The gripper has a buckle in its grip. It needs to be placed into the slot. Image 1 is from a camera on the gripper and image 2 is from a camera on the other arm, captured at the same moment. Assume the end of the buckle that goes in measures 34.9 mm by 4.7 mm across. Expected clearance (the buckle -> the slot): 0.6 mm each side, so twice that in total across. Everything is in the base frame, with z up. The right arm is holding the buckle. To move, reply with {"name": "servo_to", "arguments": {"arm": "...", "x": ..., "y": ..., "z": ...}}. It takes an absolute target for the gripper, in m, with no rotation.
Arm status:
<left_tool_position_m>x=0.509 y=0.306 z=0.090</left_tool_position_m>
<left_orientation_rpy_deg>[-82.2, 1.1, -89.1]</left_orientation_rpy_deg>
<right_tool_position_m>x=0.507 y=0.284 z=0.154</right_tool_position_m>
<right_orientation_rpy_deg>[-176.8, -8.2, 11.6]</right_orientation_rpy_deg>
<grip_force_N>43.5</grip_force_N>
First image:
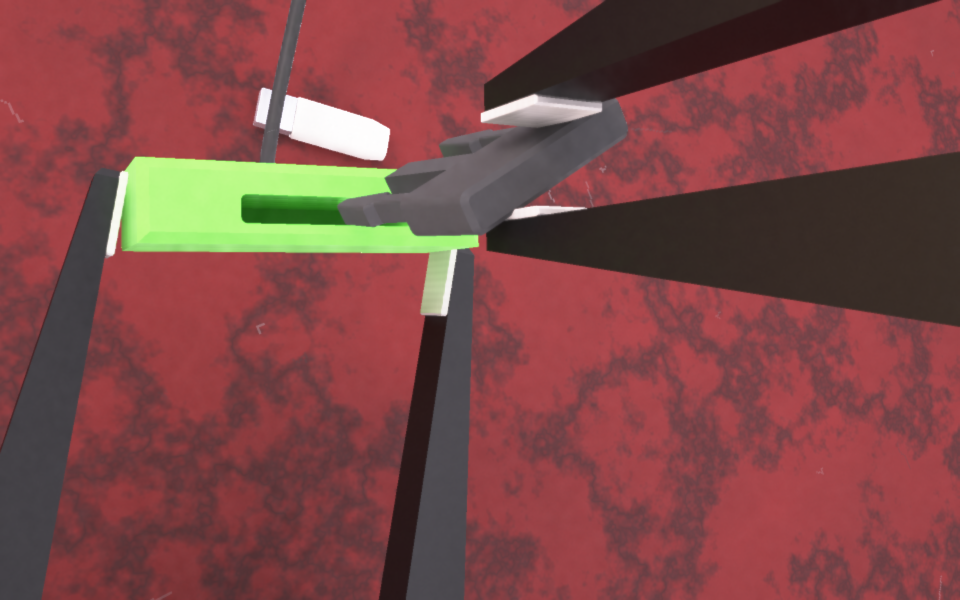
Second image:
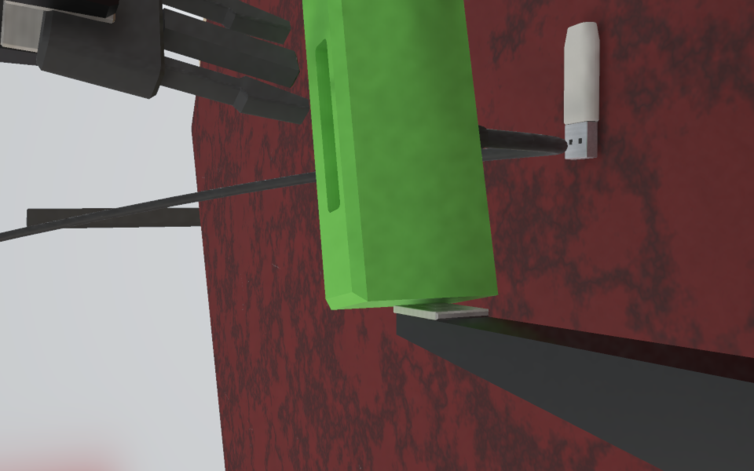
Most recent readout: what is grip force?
43.5 N
